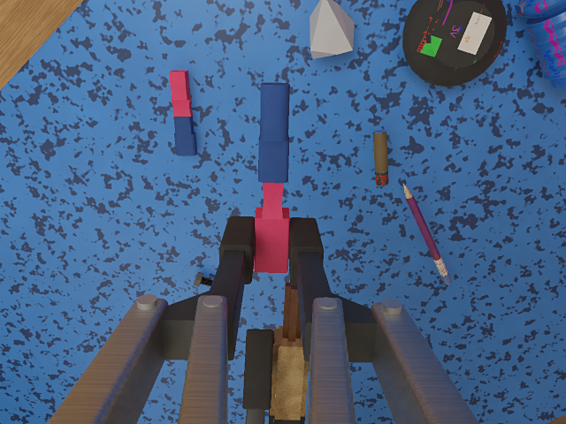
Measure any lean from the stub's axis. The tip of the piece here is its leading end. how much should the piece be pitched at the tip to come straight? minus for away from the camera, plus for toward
-1.5°

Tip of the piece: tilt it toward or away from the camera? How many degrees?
Away, 1.5°

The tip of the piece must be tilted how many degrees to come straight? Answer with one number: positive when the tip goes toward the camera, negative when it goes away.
-1.5°

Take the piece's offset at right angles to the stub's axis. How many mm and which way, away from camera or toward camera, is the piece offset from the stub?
1.3 mm toward the camera.

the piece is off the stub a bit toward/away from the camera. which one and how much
toward, 1.3 mm

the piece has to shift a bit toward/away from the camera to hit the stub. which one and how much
away, 1.3 mm

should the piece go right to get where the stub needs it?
yes

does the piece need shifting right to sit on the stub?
yes

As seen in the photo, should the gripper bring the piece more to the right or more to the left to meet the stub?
It should bring it more to the right.
